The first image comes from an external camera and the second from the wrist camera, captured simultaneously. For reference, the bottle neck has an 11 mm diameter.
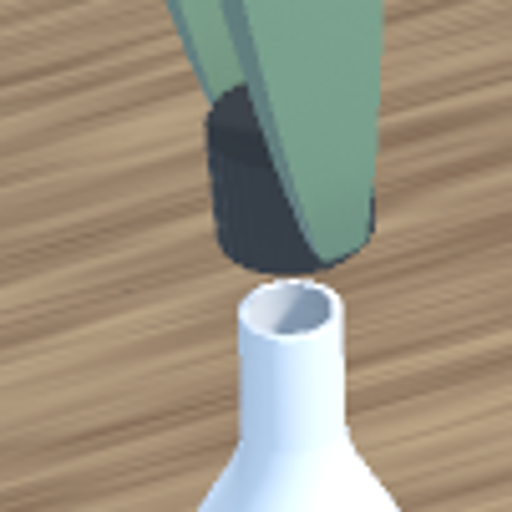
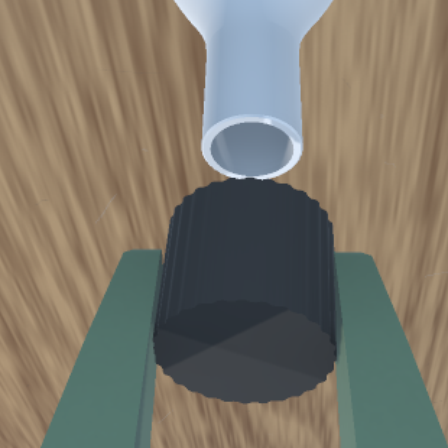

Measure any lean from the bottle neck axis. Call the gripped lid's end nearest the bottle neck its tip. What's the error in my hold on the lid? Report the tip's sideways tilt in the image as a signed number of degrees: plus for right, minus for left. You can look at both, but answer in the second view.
2°

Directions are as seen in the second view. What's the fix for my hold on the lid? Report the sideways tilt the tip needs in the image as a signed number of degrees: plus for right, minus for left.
-2°

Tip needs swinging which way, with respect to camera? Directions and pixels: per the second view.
Toward the camera.

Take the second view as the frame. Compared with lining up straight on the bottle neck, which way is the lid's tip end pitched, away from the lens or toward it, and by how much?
Away from the lens, 4°

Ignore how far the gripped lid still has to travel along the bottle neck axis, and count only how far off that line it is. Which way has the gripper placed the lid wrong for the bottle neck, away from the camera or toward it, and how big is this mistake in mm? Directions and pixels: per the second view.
Away from the camera, 0.8 mm.

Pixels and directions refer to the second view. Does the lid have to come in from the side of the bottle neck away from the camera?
Yes

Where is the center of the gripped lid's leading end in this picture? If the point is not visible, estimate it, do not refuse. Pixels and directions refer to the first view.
(295, 226)

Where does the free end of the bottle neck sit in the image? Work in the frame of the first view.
(290, 308)

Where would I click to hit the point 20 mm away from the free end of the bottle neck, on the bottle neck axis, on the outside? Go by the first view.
(286, 151)

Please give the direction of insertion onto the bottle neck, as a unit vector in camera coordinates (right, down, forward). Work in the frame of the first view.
[0.15, 0.74, 0.66]

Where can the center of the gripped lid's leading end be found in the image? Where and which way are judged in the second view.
(251, 233)

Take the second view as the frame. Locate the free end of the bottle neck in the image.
(252, 150)

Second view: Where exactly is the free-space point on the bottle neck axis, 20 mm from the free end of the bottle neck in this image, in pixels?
(250, 313)

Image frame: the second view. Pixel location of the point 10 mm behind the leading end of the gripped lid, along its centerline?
(246, 316)

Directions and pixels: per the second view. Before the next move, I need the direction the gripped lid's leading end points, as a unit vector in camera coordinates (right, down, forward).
[0.06, -0.67, 0.74]

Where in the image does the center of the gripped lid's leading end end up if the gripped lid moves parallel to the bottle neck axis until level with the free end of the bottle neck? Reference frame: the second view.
(251, 155)

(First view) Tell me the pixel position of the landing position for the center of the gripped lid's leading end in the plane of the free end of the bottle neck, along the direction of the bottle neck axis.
(297, 306)
